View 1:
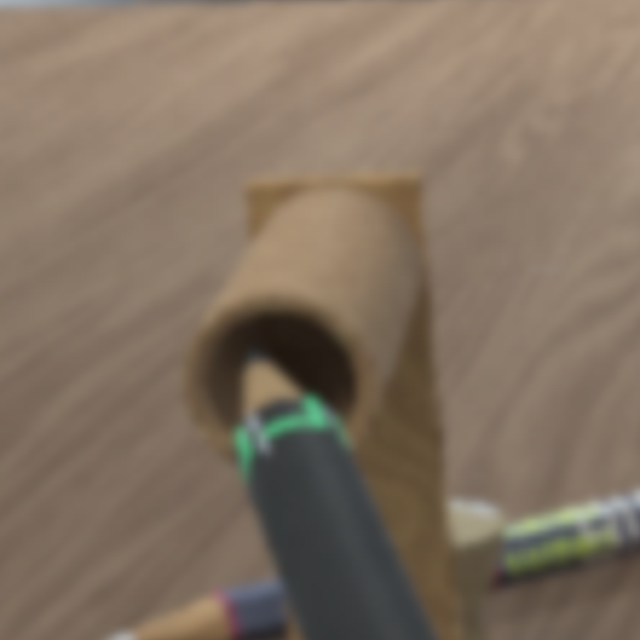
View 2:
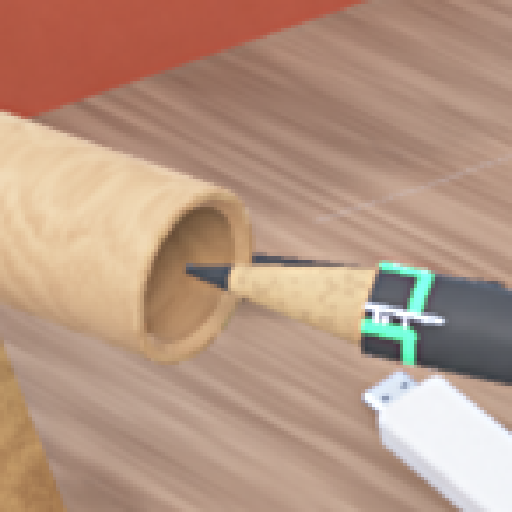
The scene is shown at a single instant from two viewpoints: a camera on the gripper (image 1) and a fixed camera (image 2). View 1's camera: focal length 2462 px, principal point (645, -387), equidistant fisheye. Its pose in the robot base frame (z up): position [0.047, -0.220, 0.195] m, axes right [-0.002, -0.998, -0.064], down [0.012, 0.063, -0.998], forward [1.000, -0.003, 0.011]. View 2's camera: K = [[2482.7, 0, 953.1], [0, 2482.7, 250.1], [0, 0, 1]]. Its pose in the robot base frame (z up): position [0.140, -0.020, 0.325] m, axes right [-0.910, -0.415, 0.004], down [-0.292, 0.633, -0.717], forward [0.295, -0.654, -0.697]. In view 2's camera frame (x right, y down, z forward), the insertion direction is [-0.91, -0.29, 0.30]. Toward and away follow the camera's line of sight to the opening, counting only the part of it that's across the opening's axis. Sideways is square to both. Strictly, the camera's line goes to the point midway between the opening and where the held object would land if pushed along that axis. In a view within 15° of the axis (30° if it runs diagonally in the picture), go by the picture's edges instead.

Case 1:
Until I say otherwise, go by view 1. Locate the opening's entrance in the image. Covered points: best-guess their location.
(280, 387)
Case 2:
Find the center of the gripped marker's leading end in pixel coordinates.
(252, 354)
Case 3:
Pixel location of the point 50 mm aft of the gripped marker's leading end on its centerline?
(343, 579)
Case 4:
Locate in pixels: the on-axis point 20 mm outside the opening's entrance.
(252, 443)
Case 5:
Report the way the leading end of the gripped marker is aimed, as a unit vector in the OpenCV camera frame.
[-0.31, -0.14, 0.94]
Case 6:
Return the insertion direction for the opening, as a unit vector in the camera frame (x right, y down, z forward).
[0.00, 0.01, 1.00]
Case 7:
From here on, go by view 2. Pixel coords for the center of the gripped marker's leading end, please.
(186, 268)
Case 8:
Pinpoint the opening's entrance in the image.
(197, 277)
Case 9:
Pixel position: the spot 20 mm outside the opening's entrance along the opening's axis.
(337, 328)
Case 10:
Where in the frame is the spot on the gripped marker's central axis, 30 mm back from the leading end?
(437, 321)
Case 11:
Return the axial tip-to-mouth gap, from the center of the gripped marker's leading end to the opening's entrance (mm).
1.4 mm
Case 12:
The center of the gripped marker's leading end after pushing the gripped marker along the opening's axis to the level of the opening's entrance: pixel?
(176, 265)
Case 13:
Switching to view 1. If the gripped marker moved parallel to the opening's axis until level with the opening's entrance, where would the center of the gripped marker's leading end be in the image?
(254, 350)
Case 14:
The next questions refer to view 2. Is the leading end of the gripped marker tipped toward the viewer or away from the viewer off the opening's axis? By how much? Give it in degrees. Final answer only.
toward, 18.6°
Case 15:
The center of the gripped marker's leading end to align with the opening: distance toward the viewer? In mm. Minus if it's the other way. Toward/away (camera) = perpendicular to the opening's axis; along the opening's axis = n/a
-5.0
